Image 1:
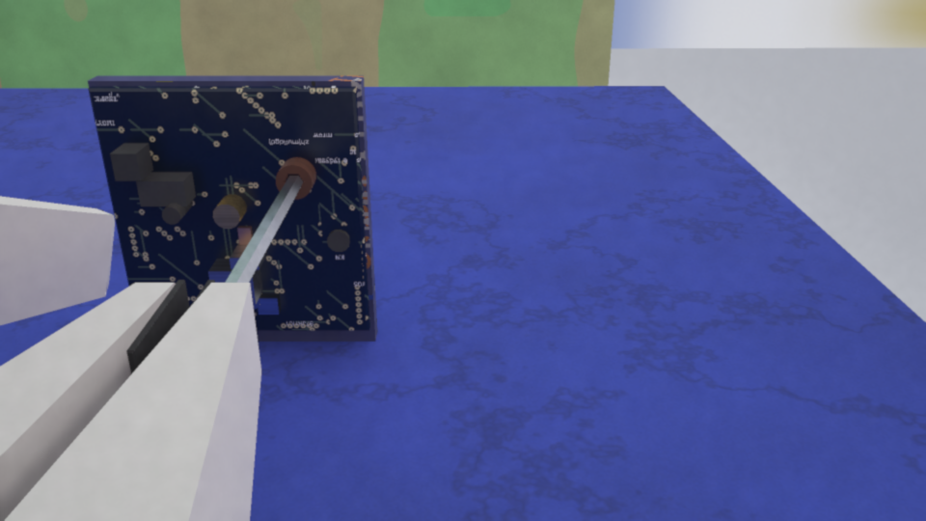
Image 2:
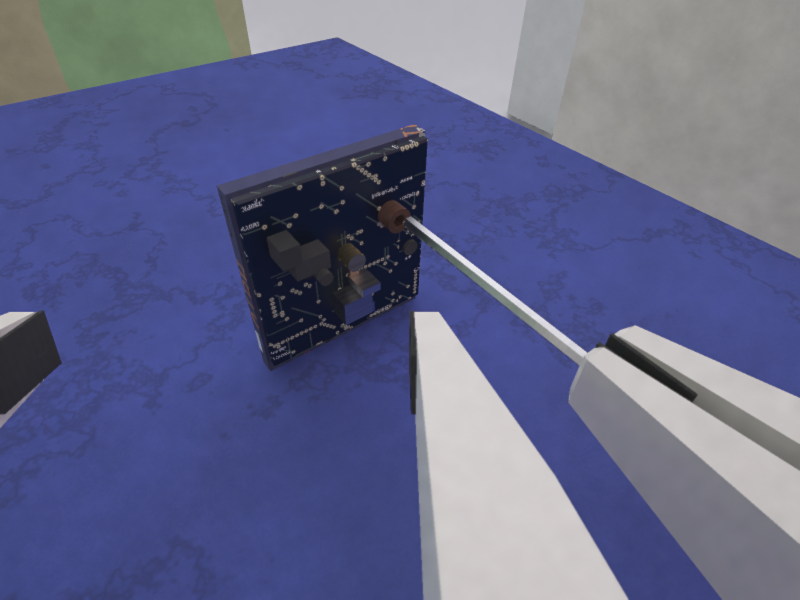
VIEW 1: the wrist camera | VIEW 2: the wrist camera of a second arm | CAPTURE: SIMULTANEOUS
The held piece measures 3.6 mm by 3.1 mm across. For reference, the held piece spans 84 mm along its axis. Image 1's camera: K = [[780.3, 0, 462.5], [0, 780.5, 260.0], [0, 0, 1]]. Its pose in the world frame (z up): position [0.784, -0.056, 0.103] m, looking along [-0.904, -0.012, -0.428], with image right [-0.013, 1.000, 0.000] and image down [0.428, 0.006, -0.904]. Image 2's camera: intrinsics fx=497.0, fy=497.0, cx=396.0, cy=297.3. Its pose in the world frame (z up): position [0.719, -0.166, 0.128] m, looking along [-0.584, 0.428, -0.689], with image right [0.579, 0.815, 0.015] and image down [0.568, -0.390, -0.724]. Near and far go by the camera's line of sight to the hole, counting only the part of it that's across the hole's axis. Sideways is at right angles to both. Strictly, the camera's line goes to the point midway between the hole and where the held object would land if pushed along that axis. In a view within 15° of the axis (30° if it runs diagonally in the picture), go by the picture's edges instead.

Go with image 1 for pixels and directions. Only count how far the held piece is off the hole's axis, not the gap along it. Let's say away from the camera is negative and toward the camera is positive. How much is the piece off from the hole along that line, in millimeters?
+1 mm

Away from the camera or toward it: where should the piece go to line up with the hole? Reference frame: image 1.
Away from it
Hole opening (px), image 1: (293, 182)
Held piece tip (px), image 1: (294, 182)
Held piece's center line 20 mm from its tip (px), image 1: (274, 217)
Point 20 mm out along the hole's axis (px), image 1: (273, 217)
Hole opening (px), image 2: (399, 221)
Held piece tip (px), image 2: (407, 221)
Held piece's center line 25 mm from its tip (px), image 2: (466, 268)
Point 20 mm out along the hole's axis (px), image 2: (444, 257)
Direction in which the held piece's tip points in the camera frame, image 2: [-0.59, -0.56, 0.58]
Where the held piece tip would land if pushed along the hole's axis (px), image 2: (402, 217)
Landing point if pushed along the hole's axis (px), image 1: (297, 177)
